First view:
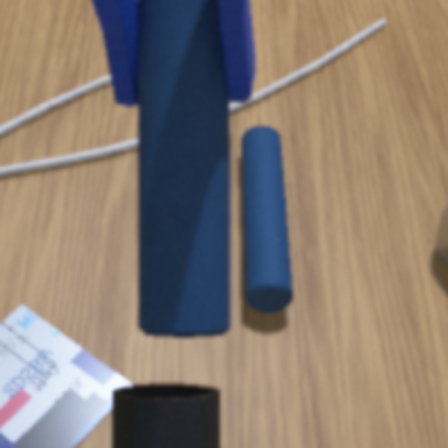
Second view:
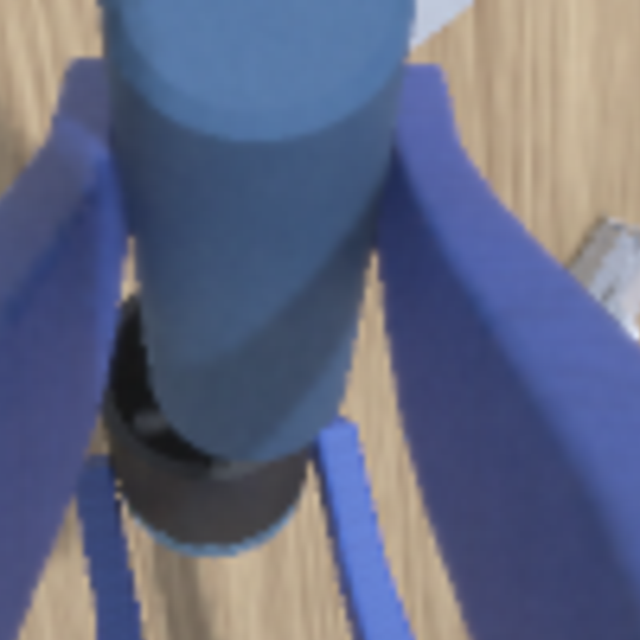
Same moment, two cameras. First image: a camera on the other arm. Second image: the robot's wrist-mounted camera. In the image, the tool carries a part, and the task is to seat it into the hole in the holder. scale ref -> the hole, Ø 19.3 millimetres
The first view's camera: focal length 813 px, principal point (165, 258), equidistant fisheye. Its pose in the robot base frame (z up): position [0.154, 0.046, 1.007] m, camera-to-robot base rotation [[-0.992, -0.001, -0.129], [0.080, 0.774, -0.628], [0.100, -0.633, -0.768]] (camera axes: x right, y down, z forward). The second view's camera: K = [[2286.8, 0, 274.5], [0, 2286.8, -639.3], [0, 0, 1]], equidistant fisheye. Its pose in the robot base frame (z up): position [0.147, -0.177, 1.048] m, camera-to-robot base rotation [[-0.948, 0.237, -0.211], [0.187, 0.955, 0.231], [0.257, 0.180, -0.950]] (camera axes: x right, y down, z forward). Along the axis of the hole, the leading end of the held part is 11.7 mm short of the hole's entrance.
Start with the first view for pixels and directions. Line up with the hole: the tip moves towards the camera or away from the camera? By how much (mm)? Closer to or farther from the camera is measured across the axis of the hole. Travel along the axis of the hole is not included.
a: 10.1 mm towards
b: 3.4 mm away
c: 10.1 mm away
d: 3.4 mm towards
b

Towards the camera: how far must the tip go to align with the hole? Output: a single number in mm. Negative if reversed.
-3.4

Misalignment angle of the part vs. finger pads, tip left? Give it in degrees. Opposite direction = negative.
0

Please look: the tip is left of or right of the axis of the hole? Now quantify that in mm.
3.6 mm right

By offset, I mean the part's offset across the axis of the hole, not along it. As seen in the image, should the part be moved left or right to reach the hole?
Left

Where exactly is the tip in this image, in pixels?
(184, 334)

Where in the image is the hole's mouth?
(165, 390)

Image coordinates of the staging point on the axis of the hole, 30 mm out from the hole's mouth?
(165, 241)

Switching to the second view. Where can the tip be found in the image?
(249, 370)

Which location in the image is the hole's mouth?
(206, 372)

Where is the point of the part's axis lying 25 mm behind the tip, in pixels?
(251, 299)

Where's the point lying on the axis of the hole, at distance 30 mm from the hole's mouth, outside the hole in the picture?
(201, 290)

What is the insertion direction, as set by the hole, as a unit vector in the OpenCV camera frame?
[-0.01, 0.63, 0.77]

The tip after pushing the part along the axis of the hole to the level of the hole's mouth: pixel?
(249, 398)

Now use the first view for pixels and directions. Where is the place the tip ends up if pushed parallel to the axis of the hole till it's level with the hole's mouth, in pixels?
(184, 393)

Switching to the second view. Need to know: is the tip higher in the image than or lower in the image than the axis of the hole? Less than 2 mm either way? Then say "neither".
Lower

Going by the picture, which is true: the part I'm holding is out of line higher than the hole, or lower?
lower
